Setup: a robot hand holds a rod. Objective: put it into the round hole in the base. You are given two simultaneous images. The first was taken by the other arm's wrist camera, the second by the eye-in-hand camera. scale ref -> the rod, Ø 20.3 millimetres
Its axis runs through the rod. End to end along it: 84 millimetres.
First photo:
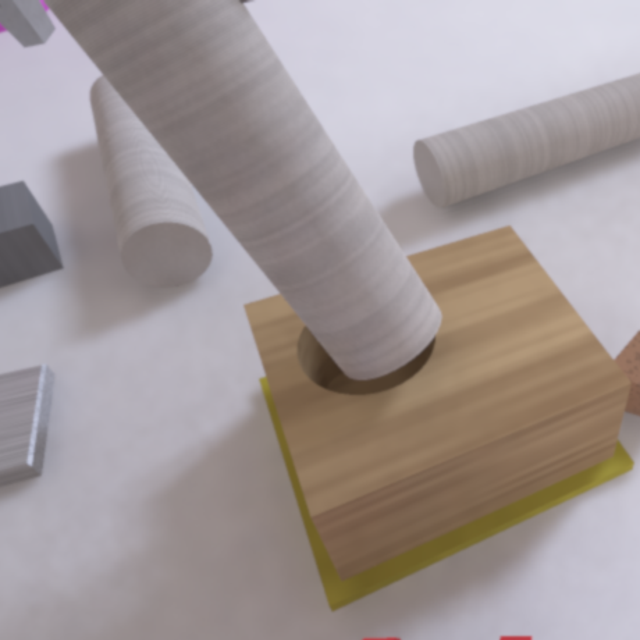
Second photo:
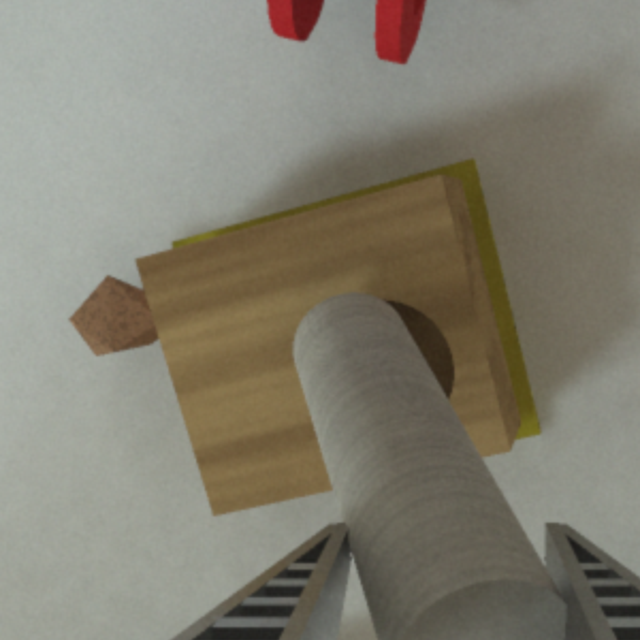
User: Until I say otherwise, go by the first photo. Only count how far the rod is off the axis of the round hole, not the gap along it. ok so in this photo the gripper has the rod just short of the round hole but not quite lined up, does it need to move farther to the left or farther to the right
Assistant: farther to the left
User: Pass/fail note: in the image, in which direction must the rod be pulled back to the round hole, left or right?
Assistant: Left
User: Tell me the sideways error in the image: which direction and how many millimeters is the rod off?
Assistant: Right, 4 mm
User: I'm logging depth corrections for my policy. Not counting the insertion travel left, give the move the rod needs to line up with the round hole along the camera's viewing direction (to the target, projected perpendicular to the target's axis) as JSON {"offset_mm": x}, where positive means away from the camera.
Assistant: {"offset_mm": 5}
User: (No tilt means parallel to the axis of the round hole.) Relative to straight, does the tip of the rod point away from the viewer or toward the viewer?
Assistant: toward
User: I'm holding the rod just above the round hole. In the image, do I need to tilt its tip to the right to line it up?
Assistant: No
